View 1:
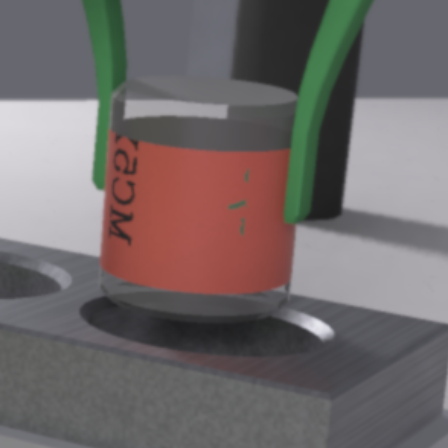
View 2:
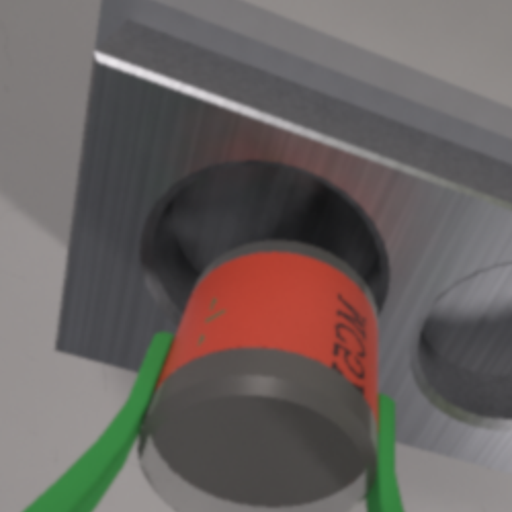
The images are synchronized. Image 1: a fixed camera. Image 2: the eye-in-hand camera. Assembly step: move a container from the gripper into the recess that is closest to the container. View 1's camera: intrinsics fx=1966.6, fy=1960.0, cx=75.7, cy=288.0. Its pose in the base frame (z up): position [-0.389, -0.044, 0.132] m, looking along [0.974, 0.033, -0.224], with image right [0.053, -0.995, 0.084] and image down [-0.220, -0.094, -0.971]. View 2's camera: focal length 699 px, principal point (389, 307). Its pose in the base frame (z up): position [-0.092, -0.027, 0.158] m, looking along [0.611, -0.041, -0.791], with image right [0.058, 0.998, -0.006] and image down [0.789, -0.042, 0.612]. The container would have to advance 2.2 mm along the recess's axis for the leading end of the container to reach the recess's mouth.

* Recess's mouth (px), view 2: (266, 273)
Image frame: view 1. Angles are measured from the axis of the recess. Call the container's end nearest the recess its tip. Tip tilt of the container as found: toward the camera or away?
As found, the tip is tilted 2° away from the camera.
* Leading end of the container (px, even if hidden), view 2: (285, 315)
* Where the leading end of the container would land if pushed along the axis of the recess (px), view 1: (191, 309)
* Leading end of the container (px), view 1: (192, 299)
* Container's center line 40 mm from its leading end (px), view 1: (208, 103)
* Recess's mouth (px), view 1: (206, 322)
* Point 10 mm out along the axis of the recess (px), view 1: (211, 272)
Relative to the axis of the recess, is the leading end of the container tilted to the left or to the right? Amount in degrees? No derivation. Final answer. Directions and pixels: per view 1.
Right, 1°
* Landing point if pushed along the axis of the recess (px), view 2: (287, 308)
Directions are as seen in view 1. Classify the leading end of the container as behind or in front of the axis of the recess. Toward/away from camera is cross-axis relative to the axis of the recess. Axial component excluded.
Behind
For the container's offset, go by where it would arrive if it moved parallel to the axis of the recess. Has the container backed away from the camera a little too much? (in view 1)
Yes
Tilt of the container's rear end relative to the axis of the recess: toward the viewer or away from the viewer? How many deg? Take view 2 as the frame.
Toward, 2°
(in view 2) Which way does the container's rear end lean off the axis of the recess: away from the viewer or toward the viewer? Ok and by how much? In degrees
Toward, 2°
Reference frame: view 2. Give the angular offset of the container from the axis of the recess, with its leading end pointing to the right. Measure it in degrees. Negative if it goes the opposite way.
-1
